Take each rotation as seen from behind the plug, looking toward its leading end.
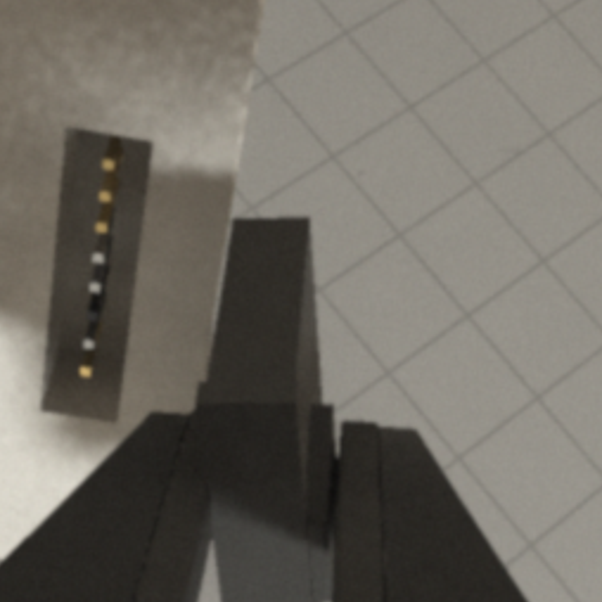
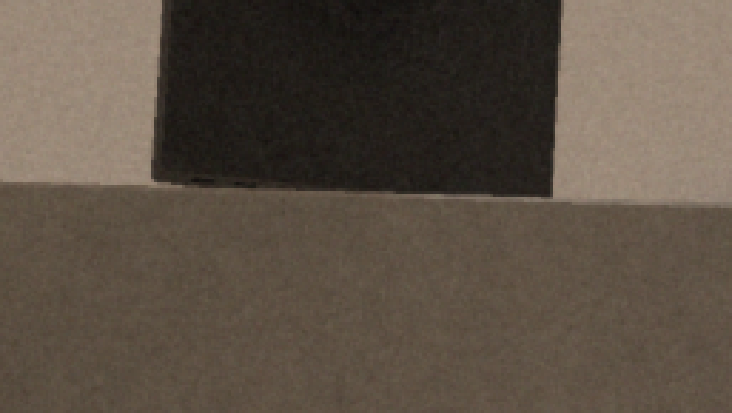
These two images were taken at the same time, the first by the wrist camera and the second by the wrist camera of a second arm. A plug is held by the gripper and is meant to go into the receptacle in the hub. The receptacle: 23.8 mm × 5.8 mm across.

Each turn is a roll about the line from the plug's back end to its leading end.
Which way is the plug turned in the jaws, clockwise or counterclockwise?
Counterclockwise
